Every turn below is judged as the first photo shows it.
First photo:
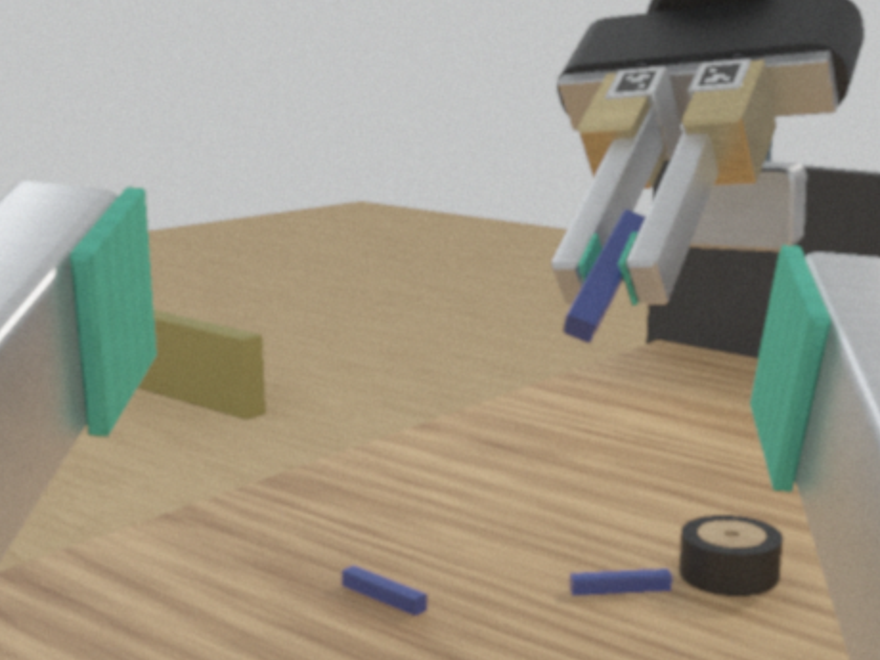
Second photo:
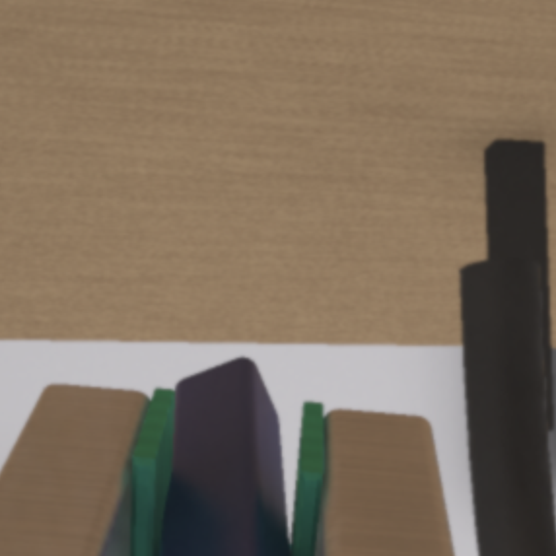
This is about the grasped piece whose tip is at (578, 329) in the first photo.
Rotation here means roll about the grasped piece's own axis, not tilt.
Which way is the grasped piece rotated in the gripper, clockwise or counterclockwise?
clockwise
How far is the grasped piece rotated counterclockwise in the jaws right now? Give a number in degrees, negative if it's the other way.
-26
